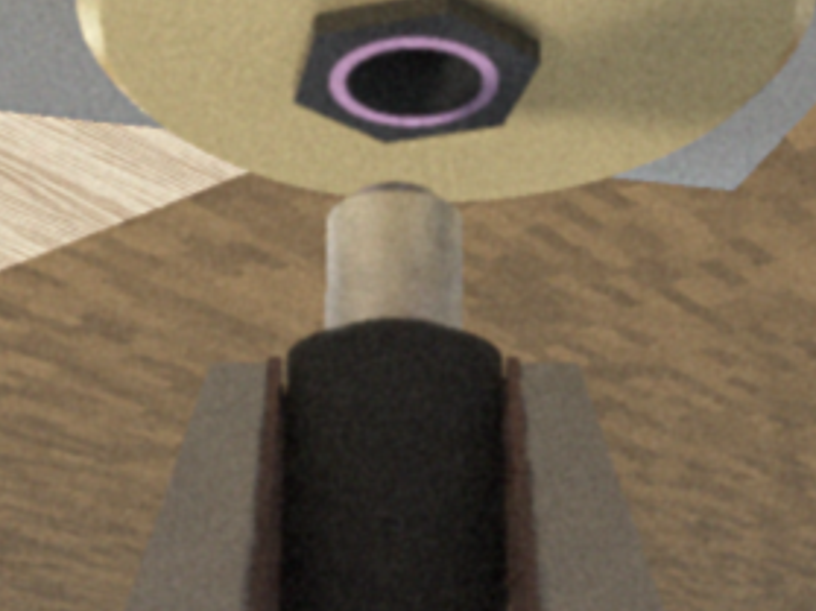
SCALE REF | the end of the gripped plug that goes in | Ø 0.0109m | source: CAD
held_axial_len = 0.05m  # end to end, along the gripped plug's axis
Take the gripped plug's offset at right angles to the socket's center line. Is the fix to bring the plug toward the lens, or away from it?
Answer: Toward the lens, 4.6 mm.
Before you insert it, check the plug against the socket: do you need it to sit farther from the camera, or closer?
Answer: Closer
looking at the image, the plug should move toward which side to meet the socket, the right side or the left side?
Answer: the right side
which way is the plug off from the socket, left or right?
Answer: left
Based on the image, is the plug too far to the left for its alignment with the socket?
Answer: Yes
